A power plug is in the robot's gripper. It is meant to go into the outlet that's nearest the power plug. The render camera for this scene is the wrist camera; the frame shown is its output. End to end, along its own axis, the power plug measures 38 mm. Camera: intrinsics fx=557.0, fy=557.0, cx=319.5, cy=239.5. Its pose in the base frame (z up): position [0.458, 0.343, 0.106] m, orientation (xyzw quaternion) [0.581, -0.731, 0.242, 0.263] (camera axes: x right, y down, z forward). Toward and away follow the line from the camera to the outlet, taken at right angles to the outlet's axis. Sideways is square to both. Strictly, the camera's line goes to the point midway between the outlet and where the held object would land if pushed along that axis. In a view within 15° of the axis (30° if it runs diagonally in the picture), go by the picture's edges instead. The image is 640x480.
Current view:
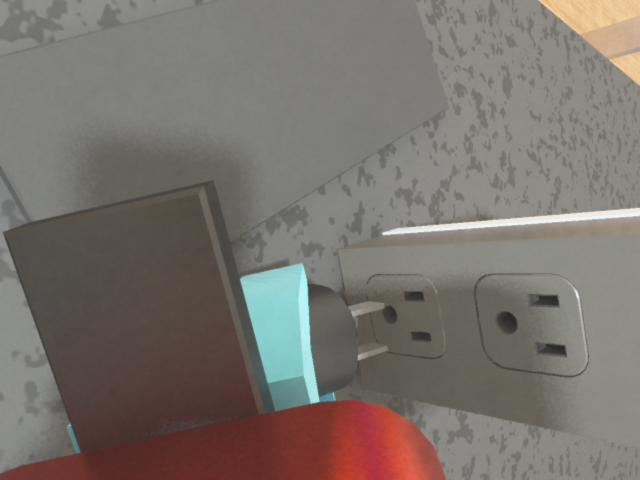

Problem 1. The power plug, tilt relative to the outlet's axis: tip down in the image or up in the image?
Down
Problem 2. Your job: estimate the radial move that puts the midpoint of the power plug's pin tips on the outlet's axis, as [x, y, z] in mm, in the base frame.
[-0.4, 0.0, 6.1]
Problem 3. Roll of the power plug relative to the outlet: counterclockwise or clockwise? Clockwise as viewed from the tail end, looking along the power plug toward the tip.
Clockwise
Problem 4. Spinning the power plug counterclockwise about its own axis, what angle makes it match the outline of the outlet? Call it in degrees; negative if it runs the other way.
3
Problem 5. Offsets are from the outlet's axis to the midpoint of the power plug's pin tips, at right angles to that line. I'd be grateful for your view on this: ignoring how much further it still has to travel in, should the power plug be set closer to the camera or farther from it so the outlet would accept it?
closer
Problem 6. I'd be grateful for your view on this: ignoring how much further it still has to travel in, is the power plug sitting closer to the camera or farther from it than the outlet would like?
farther
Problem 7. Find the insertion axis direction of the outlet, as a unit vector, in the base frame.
[0.00, -1.00, 0.00]
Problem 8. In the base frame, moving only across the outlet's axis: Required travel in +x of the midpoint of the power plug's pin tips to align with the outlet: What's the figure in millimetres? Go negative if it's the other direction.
0
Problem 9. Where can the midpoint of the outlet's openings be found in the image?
x=403, y=315
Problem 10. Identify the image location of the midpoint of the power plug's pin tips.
x=367, y=323
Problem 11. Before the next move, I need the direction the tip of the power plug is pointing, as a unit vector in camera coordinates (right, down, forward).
[0.77, -0.10, 0.63]
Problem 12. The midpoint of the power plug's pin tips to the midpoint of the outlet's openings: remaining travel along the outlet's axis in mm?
10 mm
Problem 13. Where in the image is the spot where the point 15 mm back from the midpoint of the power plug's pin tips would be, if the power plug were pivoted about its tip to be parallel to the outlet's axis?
x=332, y=339
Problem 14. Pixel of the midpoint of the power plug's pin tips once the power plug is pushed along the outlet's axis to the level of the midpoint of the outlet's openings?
x=388, y=313
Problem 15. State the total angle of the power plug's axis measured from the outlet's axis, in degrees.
7
